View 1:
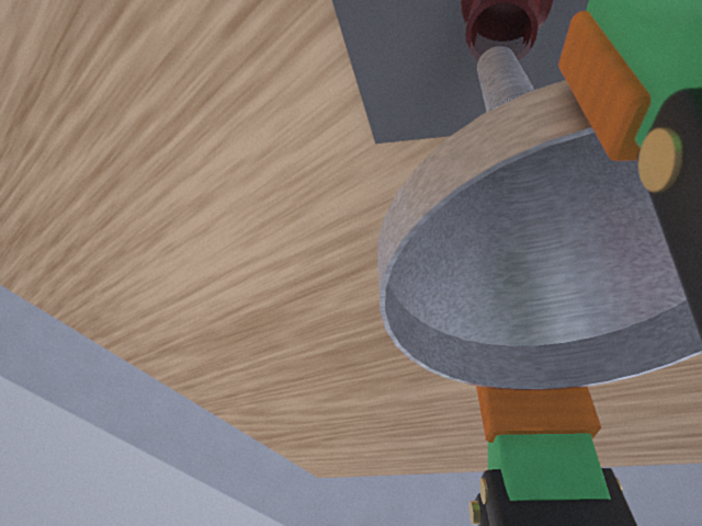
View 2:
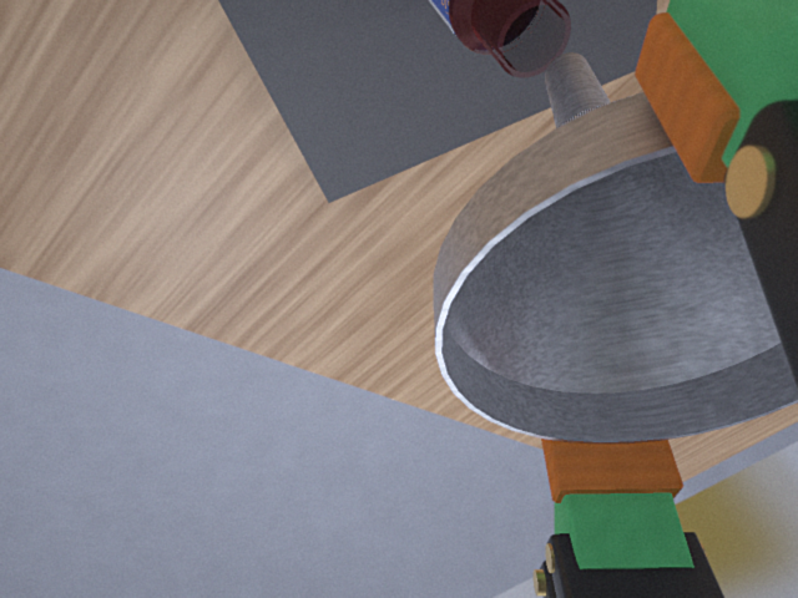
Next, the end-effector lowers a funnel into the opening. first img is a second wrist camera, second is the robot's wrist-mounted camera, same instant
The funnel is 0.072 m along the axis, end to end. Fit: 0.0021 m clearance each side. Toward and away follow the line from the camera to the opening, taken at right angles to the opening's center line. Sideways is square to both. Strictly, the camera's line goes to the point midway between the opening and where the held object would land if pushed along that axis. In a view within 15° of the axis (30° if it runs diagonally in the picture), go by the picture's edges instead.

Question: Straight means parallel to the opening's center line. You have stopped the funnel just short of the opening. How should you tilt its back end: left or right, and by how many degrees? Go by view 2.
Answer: Right, 10°
